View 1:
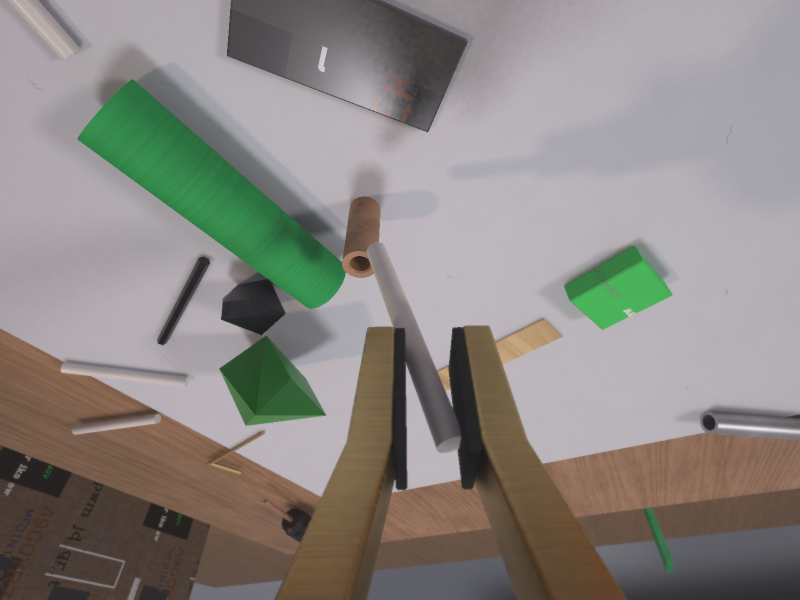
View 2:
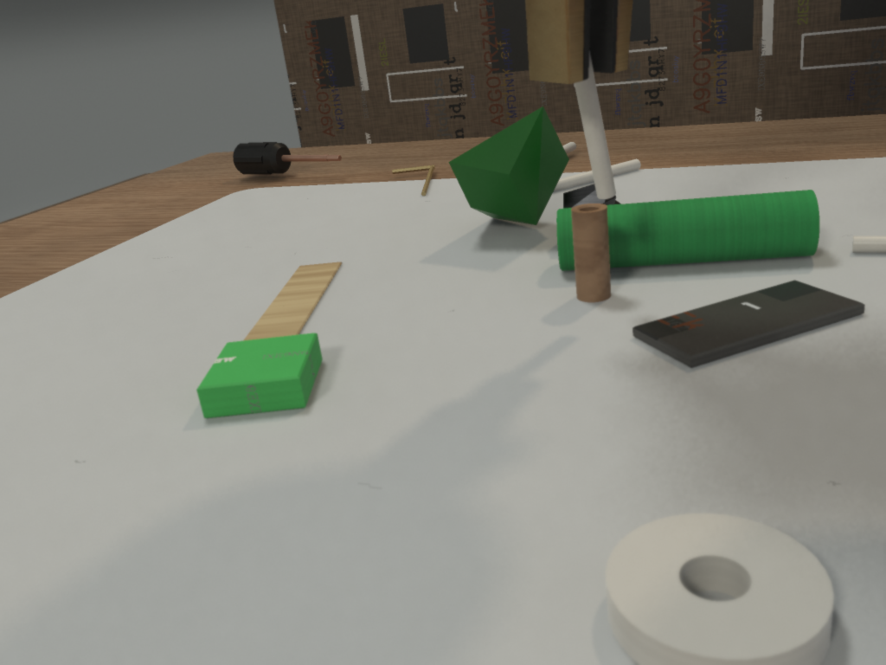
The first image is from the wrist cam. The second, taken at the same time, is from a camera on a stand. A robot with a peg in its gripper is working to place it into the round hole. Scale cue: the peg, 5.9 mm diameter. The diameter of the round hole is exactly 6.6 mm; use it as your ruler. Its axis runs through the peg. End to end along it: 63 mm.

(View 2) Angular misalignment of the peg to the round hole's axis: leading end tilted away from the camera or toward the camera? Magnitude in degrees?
away, 13°
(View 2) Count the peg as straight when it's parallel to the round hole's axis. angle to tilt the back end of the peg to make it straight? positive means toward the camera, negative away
-13°
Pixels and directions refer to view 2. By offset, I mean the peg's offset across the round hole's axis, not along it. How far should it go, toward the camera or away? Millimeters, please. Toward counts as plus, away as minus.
-12 mm
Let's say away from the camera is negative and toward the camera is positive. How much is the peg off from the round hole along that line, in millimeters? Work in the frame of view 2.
+12 mm
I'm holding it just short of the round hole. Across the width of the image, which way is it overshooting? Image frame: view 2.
To the right.
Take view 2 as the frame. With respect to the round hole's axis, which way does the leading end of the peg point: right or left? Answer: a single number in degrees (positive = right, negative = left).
8
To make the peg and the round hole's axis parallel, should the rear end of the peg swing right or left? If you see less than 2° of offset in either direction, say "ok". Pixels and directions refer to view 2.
right
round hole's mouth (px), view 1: [360, 264]
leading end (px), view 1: [376, 250]
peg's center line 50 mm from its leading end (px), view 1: [429, 388]
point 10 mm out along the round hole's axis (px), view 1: [358, 286]
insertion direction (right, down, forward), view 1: [0.00, -0.72, 0.69]
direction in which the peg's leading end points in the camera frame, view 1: [-0.27, -0.67, 0.69]
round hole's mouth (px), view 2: [589, 207]
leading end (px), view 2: [606, 194]
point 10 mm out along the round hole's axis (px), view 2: [587, 178]
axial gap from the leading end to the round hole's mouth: 7 mm
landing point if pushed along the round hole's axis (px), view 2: [607, 216]
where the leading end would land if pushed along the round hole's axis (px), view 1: [377, 235]
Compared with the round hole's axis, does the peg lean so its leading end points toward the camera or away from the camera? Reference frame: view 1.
away
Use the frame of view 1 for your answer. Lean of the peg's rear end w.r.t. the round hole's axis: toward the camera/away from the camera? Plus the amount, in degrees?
toward, 4°
